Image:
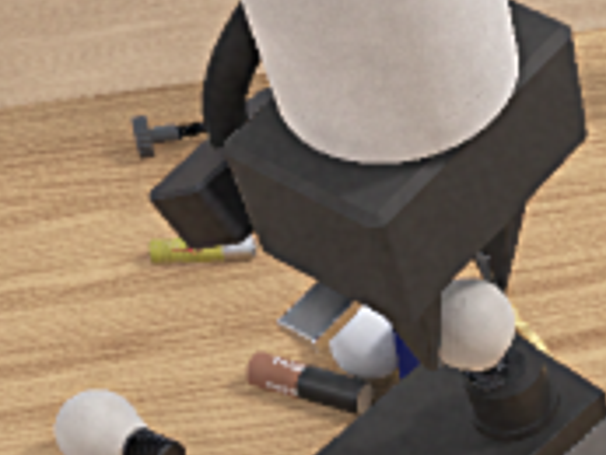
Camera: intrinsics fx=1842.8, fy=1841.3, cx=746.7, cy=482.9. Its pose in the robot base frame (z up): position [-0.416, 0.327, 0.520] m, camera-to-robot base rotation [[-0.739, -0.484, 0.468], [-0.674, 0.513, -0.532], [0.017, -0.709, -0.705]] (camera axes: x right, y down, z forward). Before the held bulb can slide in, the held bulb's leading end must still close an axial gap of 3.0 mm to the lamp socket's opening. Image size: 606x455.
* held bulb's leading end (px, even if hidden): (488, 370)
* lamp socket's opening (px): (501, 367)
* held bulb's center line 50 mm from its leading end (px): (461, 304)
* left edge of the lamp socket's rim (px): (477, 375)
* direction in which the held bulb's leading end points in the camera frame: [0.05, 0.38, 0.93]
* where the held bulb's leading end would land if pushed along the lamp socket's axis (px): (490, 375)
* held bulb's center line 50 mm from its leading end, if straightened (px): (453, 274)
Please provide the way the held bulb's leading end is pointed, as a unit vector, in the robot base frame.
[0.21, -0.33, -0.92]
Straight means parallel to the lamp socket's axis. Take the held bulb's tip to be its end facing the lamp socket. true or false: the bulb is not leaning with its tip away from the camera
false
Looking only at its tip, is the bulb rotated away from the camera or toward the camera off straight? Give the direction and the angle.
Away from the camera, 15°
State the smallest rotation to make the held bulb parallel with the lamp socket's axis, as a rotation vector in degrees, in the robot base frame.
[8, 12, -3]
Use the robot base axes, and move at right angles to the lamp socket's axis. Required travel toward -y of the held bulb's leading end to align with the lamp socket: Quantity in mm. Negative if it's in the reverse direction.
5
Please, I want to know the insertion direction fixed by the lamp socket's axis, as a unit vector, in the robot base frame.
[0.00, -0.20, -0.98]
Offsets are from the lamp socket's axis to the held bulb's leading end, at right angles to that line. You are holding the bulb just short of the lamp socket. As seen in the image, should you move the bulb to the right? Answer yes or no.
Yes
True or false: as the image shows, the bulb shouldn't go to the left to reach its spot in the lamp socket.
True
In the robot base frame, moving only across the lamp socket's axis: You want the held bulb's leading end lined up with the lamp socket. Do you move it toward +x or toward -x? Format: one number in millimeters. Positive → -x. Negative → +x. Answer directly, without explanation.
1
